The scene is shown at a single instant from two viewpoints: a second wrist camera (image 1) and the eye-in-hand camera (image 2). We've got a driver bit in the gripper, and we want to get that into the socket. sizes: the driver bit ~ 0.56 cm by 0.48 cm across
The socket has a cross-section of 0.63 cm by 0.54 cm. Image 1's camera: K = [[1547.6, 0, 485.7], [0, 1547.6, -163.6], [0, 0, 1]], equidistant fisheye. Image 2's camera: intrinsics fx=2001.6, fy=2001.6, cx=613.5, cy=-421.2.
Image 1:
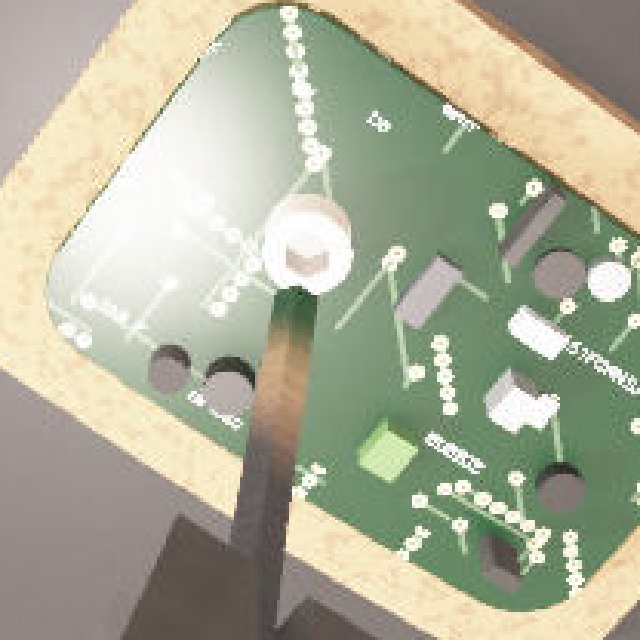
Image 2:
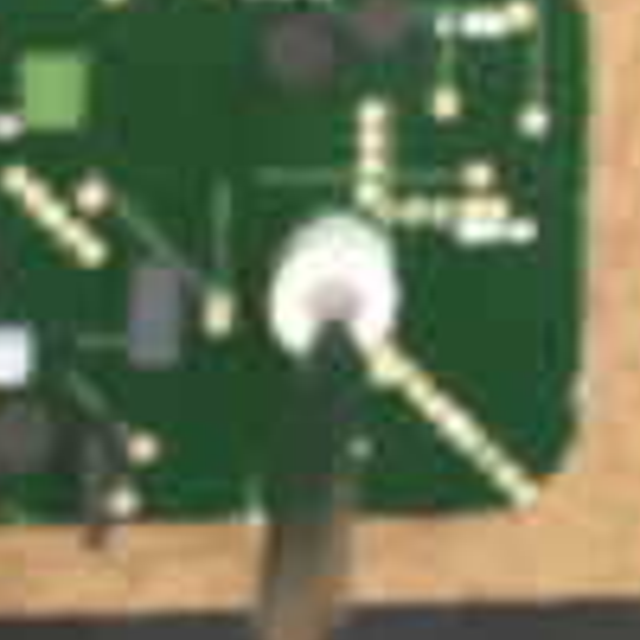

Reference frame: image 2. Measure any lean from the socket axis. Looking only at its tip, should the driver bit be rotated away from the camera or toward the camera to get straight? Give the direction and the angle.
Toward the camera, 7°
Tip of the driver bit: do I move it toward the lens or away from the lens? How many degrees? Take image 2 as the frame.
Toward the lens, 7°
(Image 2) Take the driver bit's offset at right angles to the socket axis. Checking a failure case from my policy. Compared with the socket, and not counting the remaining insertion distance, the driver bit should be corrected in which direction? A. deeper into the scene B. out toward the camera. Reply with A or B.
A
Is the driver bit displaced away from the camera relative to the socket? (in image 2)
No
